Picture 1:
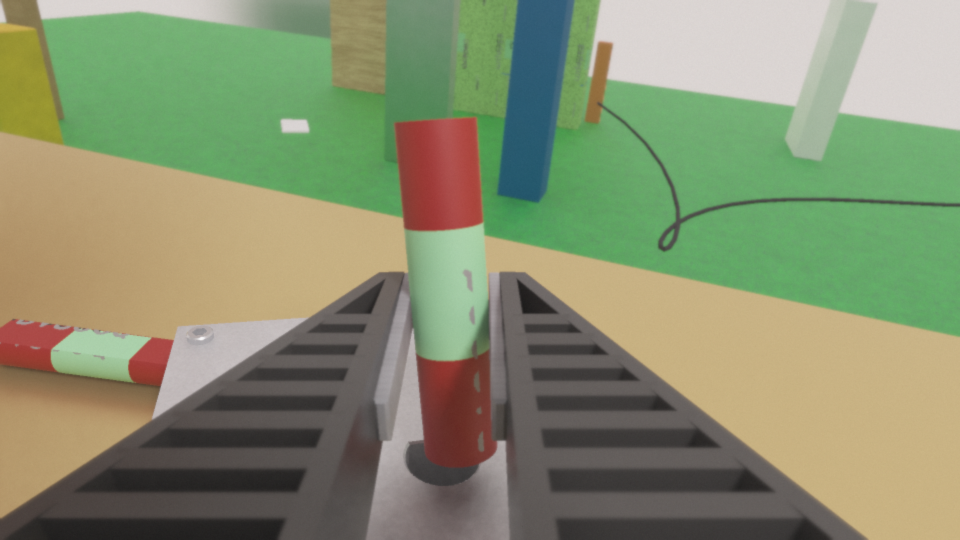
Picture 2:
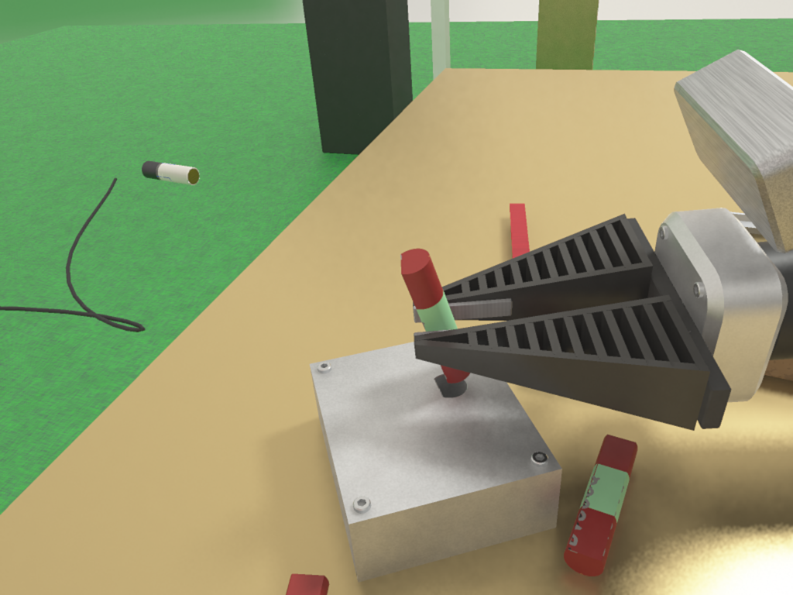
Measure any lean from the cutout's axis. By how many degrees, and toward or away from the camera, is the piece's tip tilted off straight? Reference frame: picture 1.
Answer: 15 degrees, toward the camera.

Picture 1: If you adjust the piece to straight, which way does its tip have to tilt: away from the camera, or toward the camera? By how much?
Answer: Away from the camera, 15 degrees

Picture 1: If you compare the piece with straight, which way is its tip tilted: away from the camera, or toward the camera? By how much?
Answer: Toward the camera, 15 degrees

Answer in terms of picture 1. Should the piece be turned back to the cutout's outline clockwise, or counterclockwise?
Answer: counterclockwise

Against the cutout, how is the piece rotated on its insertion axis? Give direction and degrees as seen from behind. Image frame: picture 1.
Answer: Clockwise 15°

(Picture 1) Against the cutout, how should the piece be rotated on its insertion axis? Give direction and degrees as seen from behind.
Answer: Anticlockwise 15°

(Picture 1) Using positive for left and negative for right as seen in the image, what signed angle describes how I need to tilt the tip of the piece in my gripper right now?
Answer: 9°

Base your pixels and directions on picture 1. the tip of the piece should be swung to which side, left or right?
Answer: left

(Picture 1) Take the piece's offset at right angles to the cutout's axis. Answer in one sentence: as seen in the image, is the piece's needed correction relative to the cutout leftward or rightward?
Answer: Its needed correction is leftward.

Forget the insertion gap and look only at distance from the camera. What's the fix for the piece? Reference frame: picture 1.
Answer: Move it away from the camera.

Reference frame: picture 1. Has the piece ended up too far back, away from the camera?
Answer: No

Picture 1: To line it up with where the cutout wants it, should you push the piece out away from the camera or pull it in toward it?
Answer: Push out
